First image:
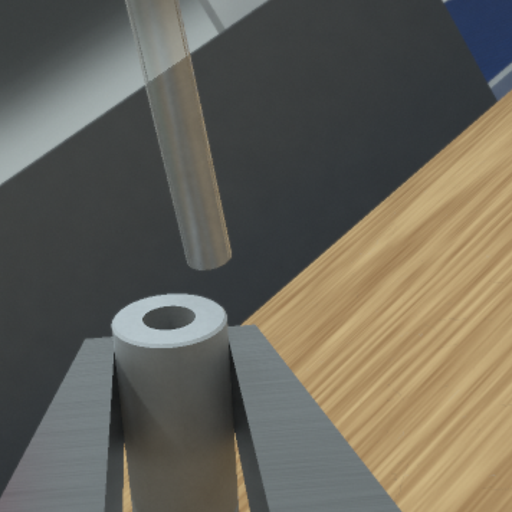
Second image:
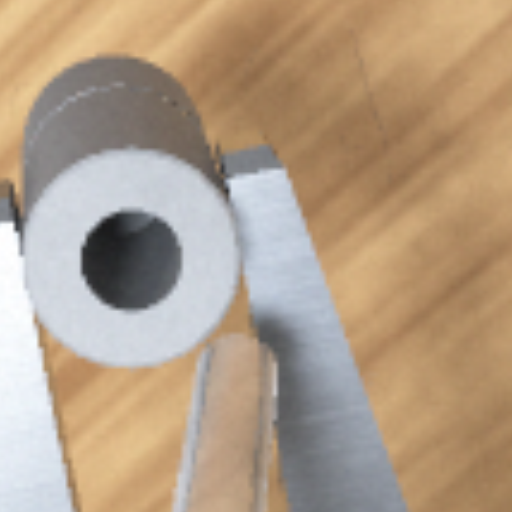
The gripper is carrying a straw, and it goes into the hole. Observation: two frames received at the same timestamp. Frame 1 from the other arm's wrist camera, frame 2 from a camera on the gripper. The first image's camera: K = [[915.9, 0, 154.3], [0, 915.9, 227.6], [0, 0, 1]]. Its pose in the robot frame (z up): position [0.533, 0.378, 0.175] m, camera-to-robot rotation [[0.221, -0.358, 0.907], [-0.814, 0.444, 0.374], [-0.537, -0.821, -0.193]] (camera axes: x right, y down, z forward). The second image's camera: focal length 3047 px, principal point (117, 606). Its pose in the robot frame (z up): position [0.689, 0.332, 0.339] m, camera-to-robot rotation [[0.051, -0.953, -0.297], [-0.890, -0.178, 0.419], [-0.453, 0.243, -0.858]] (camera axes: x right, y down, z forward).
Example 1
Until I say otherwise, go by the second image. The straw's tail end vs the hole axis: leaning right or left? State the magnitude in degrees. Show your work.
Leading end at (237, 373)
20 mm back along its center line: (221, 485)
If it were straight, that would be at (257, 445)
The difference has a component of 34.4 px left
At about 15.34 px/mm, that's 34.4 / 15.34 = 2.2 mm
Its tail end leans asin(2.2 / 20) = 6° that way, so its leading end points right
Answer: Left, 6°
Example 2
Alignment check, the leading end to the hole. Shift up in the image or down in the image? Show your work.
Leading end at (237, 373), hole at (131, 260)
Gap along the axis ≈ 11.6 mm
Pushed straight in, it lands at (227, 336)
Its miss has a component of 76.8 px down in the image
Scale that way ≈ 13.32 px/mm
Offset = 76.8 / 13.32 = 5.8 mm
Answer: Up
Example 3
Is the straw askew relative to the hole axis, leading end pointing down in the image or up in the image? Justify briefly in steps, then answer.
Leading end at (237, 373)
20 mm back along its center line: (221, 485)
If it were straight, that would be at (257, 445)
The difference has a component of 41.3 px down in the image
At about 14.98 px/mm, that's 41.3 / 14.98 = 2.8 mm
Its tail end leans asin(2.8 / 20) = 8° that way, so its leading end points up in the image
Answer: Up
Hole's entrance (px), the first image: (168, 317)
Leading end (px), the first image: (209, 257)
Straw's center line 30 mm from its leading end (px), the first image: (160, 36)
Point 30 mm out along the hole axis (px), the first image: (150, 110)
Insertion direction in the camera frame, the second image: [-0.03, -0.31, 0.95]
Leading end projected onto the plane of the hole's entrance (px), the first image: (214, 337)
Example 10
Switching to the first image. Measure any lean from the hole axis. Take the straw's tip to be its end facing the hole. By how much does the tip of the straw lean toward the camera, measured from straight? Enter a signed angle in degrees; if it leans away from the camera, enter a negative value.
-7°
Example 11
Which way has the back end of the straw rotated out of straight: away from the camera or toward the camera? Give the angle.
Toward the camera, 7°
